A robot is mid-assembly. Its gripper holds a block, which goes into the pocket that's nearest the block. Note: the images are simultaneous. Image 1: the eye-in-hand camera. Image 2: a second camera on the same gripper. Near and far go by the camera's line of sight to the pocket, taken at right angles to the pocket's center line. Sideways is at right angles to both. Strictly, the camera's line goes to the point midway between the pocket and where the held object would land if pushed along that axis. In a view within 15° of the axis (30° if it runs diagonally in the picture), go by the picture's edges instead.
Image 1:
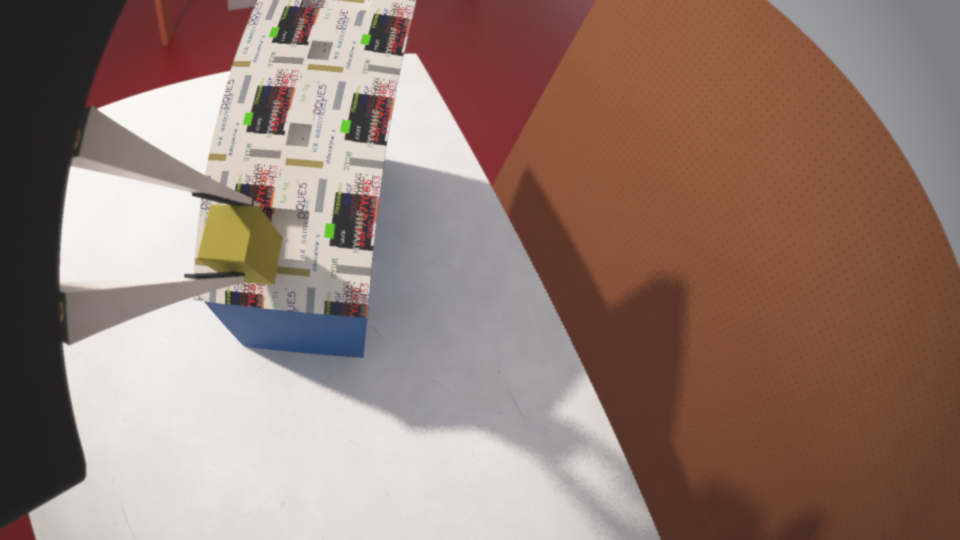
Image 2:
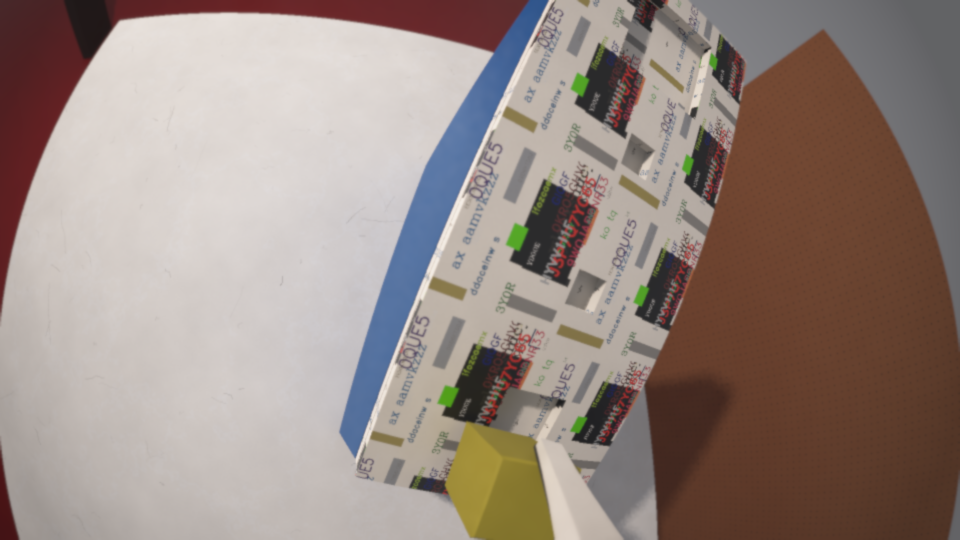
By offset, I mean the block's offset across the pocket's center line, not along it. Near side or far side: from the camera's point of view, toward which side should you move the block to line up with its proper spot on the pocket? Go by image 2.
Near side
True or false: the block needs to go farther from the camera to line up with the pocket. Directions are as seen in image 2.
False
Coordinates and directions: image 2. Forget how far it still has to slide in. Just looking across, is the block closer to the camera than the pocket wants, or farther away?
farther away
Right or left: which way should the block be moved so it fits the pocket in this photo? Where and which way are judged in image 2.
right
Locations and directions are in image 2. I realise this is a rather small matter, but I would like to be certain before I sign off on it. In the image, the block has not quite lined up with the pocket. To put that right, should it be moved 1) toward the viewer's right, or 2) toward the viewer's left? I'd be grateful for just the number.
1
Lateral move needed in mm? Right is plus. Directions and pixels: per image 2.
17.1 mm
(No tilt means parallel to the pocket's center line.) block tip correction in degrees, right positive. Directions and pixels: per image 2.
9
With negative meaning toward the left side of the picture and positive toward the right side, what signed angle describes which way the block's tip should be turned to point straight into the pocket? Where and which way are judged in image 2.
+9°
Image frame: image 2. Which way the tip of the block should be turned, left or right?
It should be turned to the right.
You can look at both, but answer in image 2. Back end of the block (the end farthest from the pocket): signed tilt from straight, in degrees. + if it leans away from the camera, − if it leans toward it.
-17°
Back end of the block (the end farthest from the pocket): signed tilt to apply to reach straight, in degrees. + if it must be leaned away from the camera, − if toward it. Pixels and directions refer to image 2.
17°
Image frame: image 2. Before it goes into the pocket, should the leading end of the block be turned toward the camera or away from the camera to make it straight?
toward
